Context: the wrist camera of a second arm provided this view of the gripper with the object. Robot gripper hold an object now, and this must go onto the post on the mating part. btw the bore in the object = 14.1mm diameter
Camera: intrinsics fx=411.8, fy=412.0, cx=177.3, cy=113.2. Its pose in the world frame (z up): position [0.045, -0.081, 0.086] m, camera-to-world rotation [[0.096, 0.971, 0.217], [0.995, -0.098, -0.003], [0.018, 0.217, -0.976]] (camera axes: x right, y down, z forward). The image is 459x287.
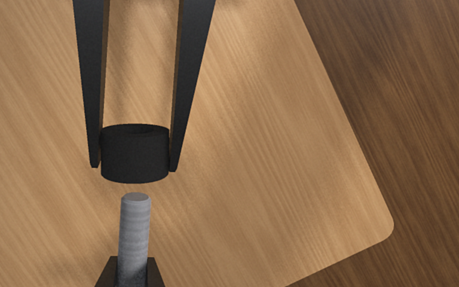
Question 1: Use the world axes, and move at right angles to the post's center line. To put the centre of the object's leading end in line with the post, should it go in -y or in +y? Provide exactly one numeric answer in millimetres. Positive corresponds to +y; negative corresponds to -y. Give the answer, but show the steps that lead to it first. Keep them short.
Move right ≈ 1.1 mm, along [0.18, 0.98, -0.06]
Move away from the camera ≈ -2.9 mm, along [0.04, -0.07, -1.00]
y: 1.1 × 0.98 + -2.9 × -0.07 = 1.3 mm
Answer: 1.3

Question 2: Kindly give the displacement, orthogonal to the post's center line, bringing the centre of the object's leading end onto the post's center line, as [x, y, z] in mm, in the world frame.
[0.1, 1.2, 2.8]

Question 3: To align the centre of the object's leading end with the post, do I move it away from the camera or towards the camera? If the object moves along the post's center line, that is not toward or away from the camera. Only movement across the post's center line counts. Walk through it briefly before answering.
Leading end at (135, 173), post at (136, 196)
Gap along the axis ≈ 8.2 mm
Pushed straight on, it lands at (133, 193)
Its miss has a component of 2.7 px away from the camera
Scale that way ≈ 0.95 px/mm
Offset = 2.7 / 0.95 = 2.8 mm
Answer: Towards

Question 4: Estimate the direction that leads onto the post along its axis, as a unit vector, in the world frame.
[0.98, -0.17, 0.06]

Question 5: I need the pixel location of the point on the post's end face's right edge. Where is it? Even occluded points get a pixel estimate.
(148, 197)

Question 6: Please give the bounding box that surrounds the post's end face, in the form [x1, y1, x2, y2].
[123, 192, 148, 201]

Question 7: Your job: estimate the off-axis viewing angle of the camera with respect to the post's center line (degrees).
69 degrees

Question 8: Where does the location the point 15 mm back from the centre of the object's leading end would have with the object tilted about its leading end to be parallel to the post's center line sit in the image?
(137, 134)
